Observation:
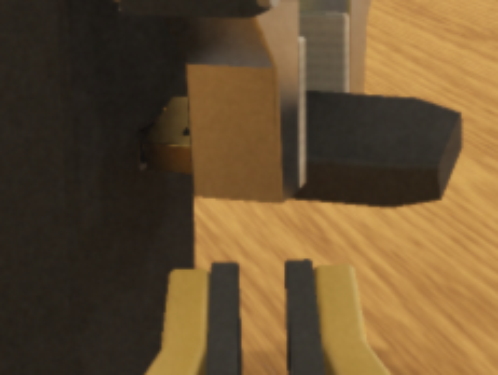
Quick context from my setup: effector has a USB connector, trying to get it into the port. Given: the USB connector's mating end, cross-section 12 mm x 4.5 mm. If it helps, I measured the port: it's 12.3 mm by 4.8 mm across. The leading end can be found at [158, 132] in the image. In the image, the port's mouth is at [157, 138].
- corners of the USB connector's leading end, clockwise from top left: [172, 95], [176, 123], [145, 170], [140, 141]
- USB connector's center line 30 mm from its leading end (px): [376, 149]
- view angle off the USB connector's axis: 68.5 degrees
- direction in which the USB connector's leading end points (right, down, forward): [-0.94, -0.10, 0.33]
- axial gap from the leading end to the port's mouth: 1 mm
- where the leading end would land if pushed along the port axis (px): [151, 132]
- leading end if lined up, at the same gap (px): [164, 138]

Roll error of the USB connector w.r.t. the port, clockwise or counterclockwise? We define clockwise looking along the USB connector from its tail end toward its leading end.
counterclockwise

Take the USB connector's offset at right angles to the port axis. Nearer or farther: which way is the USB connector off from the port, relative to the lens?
Nearer

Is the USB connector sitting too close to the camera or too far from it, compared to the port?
Too close

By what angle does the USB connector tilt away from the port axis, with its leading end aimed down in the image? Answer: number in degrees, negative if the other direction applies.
-0.8

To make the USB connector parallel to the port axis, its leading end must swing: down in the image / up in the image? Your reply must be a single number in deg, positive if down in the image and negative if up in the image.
+0.8

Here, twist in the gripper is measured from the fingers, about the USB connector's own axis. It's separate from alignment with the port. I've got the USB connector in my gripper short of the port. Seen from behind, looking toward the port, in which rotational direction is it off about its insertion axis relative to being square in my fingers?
Counter-clockwise

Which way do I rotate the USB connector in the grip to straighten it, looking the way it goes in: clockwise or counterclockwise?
clockwise
